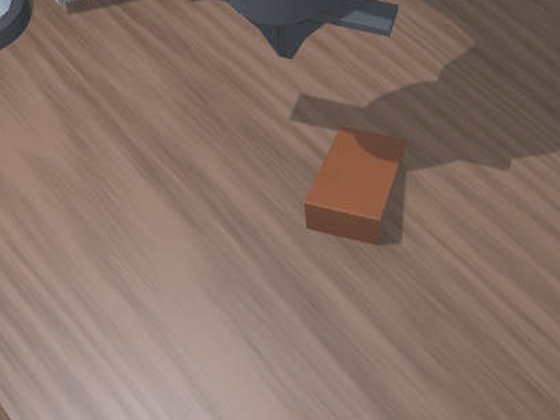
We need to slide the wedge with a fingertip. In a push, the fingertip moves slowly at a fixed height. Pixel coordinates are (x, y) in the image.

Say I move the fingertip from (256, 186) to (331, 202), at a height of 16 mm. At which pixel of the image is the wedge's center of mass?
(353, 189)

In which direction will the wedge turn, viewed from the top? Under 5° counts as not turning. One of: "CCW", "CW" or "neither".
CCW
